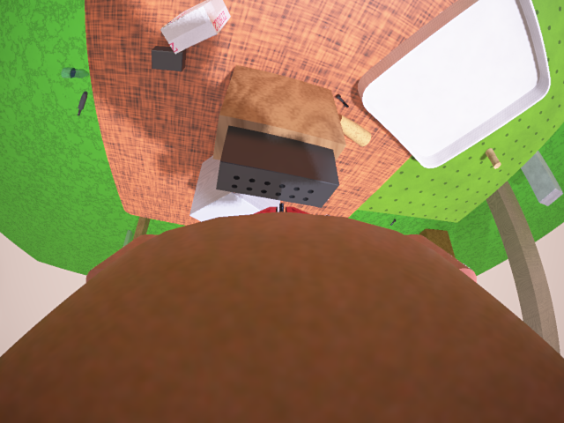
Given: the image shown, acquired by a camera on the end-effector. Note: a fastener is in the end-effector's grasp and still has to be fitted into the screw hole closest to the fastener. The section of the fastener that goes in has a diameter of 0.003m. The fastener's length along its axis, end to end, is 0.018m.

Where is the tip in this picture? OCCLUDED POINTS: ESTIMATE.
[281, 204]
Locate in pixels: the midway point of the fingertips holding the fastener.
[281, 220]
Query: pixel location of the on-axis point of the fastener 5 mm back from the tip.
[281, 211]
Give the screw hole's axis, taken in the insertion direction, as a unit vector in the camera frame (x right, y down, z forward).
[0.00, -0.83, 0.55]
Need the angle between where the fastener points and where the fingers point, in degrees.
47 degrees
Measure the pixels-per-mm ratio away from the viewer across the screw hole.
0.9
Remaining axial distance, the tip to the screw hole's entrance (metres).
0.0138 m
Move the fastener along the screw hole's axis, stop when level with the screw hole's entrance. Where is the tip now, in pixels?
[281, 186]
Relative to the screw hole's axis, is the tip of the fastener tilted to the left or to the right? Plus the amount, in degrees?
Can't tell exactly from this view: probably between 3 degrees left and 26 degrees right. I'd look again from closer, or from another side.
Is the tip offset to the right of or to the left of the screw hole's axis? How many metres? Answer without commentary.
Left, 0.0004 m
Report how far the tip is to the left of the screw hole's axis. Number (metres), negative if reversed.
0.0004
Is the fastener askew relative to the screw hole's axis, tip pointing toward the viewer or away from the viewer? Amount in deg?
Hard to tell from this view: probably between 17 degrees toward and 29 degrees away. I'd look again from closer, or from another side.
